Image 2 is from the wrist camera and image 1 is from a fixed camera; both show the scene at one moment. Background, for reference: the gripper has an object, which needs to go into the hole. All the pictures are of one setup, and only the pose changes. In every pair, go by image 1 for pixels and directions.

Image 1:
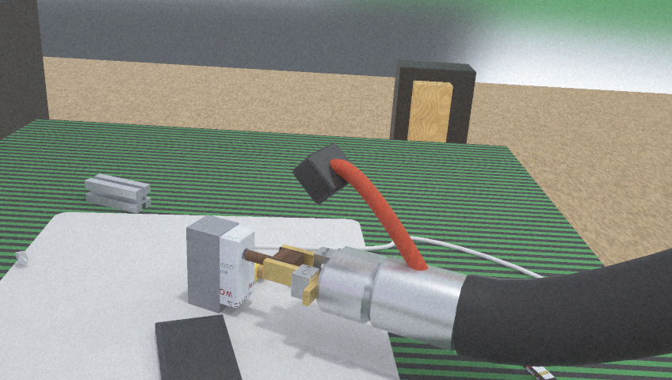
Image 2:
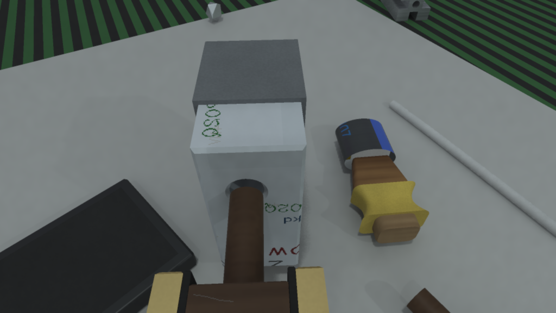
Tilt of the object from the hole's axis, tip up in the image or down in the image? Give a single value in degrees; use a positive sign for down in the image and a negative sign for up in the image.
0.0
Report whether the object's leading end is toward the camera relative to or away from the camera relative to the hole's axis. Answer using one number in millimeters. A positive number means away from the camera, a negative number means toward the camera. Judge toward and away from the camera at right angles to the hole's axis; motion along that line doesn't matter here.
0.0
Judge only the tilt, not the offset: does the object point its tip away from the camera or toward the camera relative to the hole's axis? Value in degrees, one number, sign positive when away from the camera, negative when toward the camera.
0.0
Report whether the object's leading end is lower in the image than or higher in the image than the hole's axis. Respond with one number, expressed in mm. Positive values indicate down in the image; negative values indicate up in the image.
0.0
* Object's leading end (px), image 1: x=247, y=255

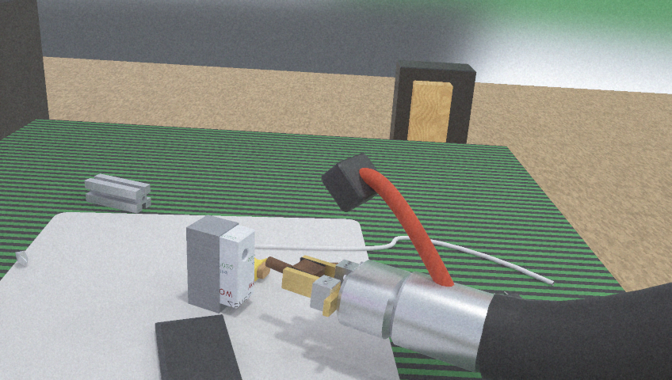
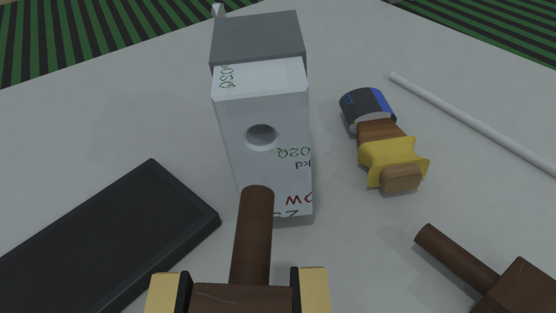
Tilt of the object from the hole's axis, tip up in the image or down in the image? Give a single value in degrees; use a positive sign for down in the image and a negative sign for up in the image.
-6.1
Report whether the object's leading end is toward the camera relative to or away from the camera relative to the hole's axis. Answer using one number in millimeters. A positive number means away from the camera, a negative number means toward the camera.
-1.8
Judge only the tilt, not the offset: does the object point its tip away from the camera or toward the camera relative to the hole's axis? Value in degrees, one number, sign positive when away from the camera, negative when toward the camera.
4.3
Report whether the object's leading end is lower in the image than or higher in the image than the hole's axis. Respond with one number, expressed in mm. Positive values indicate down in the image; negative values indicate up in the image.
0.5
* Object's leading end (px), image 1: x=268, y=261

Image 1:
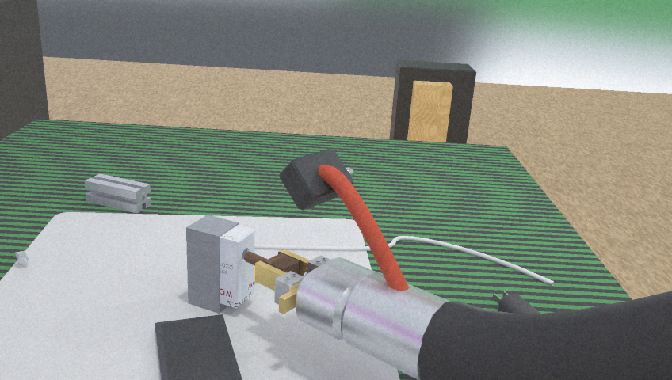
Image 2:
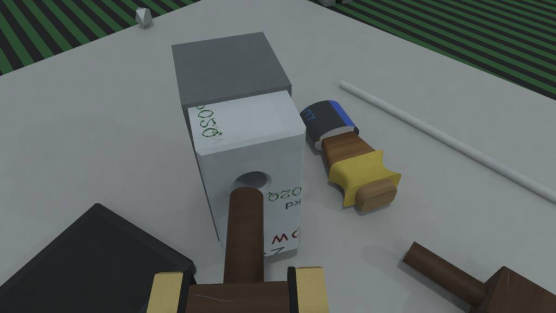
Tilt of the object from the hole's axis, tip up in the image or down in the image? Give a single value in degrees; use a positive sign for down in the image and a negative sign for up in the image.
-6.8
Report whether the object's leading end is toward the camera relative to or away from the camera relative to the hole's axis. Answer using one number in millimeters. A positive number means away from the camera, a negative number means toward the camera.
-2.3
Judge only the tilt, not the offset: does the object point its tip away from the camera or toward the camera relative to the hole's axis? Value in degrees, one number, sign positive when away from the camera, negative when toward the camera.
12.8
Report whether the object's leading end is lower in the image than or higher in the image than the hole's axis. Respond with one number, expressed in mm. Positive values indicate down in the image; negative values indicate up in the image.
1.0
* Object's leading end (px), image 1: x=248, y=256
